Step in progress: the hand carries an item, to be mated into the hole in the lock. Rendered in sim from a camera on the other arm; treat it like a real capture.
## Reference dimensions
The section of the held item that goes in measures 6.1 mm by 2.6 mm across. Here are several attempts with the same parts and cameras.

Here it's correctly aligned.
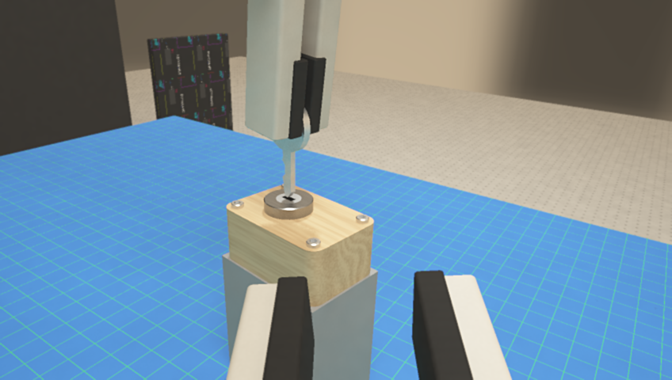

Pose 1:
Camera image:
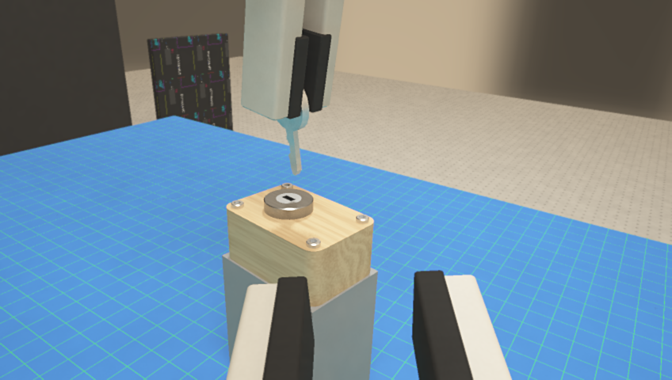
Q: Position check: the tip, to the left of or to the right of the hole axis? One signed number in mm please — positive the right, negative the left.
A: 3.6

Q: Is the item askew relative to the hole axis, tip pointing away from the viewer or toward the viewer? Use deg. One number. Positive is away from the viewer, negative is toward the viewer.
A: 5
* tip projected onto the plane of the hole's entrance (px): (296, 195)

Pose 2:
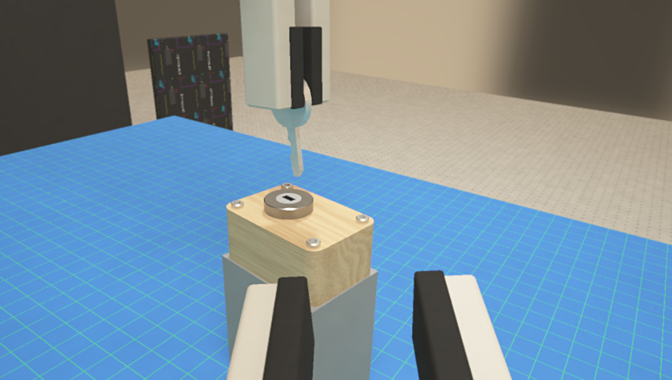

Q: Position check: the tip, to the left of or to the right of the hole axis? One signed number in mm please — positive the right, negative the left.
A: 4.3

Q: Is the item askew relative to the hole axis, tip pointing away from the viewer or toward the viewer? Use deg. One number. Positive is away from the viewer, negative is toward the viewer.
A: -9
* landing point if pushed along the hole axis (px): (297, 198)

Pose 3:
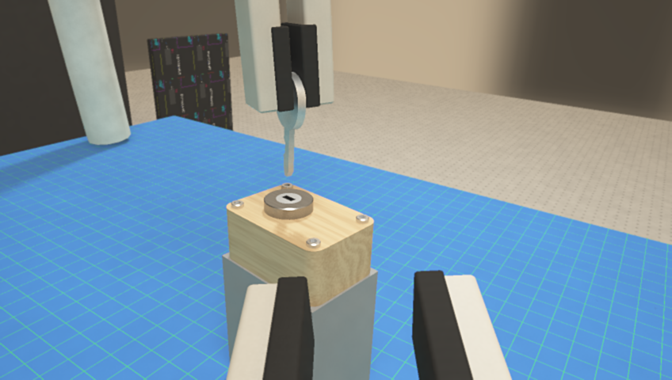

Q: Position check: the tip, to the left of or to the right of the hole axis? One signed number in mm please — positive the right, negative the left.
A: -0.3

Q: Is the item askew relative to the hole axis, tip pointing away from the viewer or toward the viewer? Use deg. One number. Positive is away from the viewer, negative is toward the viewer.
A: 1
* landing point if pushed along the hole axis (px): (288, 199)

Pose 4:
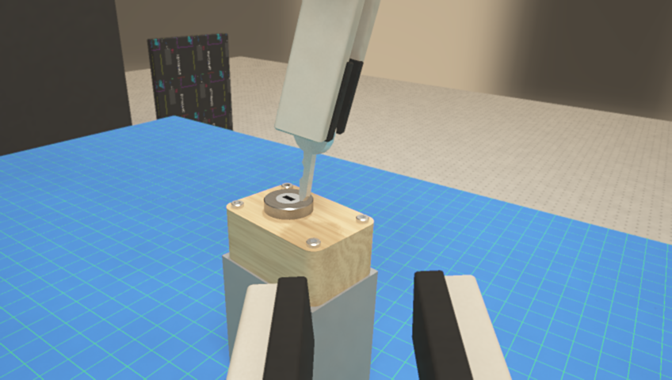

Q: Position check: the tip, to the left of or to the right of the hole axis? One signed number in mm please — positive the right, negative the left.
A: 6.6

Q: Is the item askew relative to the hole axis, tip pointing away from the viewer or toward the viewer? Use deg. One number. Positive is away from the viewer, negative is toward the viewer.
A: -5
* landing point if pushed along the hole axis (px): (302, 205)

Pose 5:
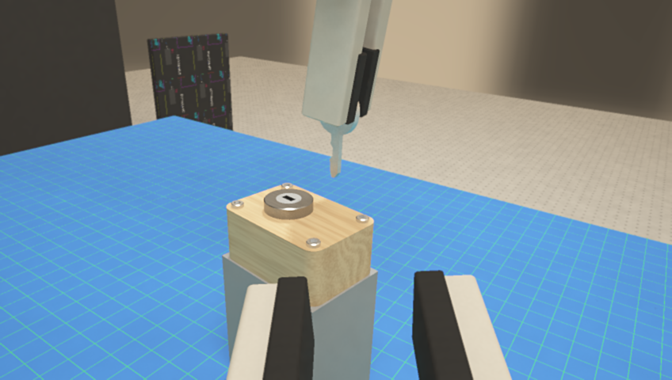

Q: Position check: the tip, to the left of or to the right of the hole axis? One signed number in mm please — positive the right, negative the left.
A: 22.6

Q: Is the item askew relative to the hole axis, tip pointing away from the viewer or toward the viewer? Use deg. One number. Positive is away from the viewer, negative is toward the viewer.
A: -3
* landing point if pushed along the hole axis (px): (334, 181)
